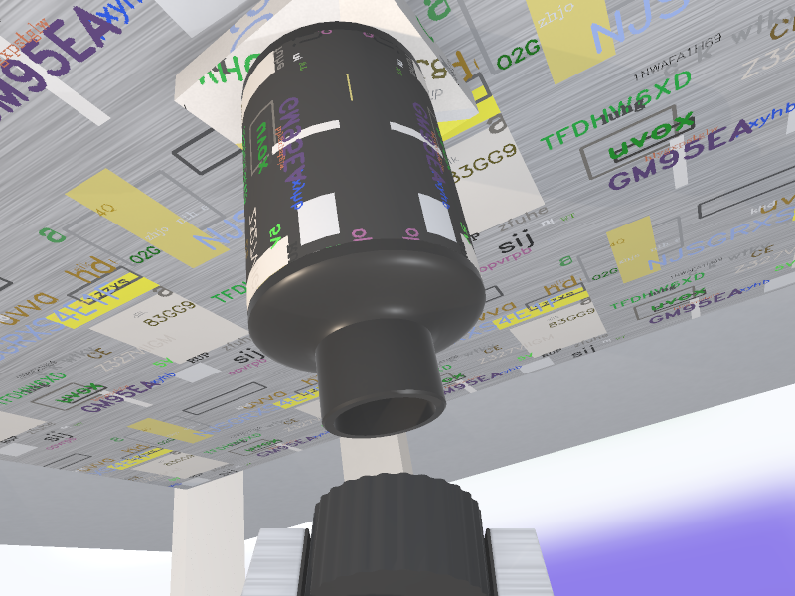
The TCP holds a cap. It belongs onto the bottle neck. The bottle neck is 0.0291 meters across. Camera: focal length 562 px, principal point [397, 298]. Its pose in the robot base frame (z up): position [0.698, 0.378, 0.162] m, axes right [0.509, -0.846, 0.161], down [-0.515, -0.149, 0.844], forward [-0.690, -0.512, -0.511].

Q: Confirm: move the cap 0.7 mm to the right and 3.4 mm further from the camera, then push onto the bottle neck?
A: Not yet. Tilt the cap's rear end 8° to the right and 18° further from the camera, pivoting on its leading end. Then make that move, and slide it straight on.
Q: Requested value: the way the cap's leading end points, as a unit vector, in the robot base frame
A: [-0.17, -0.28, -0.94]
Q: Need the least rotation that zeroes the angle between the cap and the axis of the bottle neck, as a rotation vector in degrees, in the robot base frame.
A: [17, -10, 0]
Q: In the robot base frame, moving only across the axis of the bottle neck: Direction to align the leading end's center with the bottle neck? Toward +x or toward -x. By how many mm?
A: -x, 2.4 mm
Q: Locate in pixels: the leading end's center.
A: [397, 517]
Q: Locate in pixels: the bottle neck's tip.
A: [385, 417]
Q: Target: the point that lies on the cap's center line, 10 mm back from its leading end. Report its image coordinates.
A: [397, 567]
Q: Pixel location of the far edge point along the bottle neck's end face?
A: [388, 436]
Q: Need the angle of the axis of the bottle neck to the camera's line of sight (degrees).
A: 71°
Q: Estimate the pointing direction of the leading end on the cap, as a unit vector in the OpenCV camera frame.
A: [0.00, -0.67, 0.75]
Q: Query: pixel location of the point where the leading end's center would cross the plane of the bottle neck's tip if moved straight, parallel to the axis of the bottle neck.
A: [381, 413]
